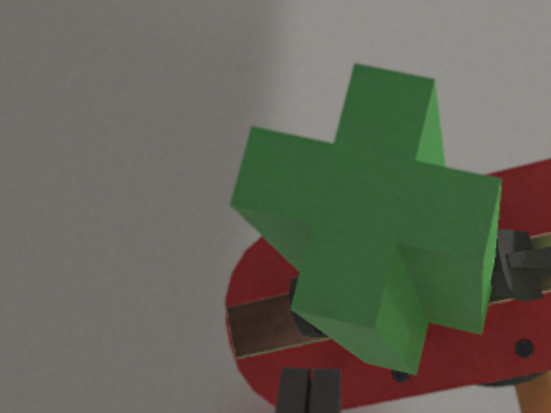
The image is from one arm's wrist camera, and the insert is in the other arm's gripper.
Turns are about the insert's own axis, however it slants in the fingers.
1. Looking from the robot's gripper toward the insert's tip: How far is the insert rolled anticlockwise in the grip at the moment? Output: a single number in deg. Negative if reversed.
23.8
